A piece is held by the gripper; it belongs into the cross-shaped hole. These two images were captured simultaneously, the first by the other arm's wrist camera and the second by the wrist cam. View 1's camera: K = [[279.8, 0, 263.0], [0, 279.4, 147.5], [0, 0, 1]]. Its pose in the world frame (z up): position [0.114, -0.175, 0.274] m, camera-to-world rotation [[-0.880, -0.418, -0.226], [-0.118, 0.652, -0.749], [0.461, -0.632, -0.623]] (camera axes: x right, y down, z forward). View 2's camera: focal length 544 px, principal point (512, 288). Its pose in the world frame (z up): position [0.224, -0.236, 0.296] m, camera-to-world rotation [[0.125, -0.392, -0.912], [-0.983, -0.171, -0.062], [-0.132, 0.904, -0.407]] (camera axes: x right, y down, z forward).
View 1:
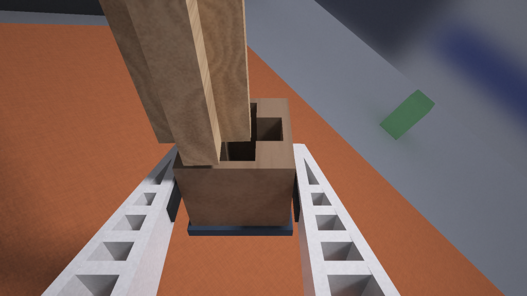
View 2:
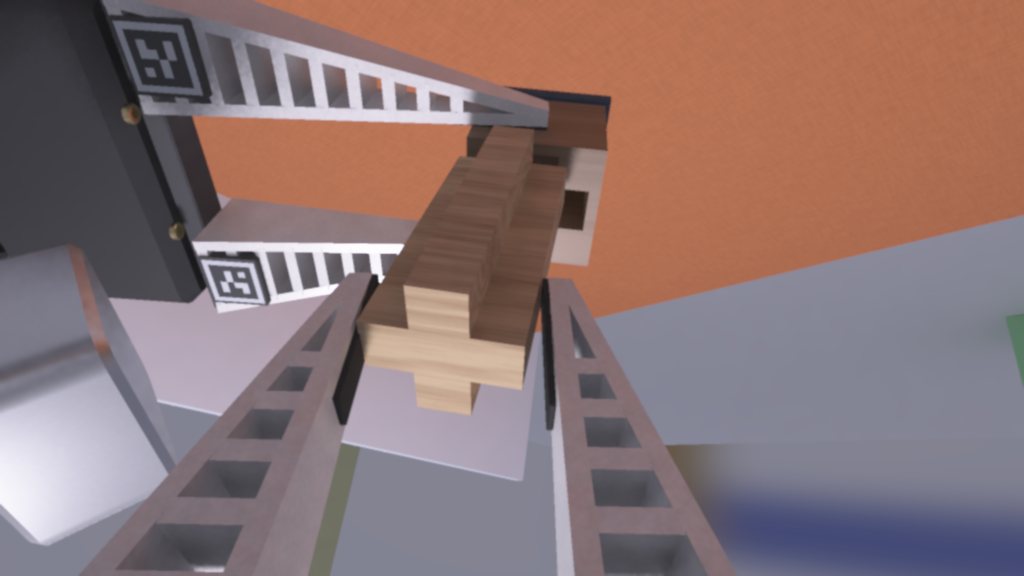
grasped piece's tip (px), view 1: (206, 130)
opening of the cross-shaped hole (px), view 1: (237, 128)
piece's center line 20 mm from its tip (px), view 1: (193, 73)
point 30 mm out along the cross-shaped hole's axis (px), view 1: (230, 36)
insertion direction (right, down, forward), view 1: [0.00, 0.72, 0.70]
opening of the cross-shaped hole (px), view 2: (531, 205)
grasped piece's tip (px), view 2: (512, 179)
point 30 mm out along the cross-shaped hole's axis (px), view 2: (519, 273)
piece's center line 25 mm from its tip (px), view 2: (490, 231)
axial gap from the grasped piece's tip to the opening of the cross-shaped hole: 3.5 mm
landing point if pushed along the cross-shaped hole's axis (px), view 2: (513, 173)
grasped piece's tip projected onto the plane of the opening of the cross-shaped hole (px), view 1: (208, 139)
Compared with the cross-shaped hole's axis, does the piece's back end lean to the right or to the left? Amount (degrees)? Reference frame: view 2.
4° left
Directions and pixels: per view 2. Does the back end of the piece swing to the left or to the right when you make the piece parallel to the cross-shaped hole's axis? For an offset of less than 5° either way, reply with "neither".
neither
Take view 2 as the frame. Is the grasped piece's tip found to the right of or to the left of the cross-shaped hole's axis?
left
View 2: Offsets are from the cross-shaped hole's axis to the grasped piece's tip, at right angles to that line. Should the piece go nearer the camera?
No
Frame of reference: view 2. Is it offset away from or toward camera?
Toward
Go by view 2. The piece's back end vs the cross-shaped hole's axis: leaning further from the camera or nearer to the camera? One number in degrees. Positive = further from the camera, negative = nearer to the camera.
0
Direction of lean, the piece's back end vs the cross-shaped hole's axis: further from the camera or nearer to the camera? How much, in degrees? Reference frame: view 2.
0°
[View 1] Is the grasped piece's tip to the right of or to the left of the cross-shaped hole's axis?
left
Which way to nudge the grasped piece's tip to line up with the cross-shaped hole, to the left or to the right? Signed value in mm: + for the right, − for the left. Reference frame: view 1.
+9.6
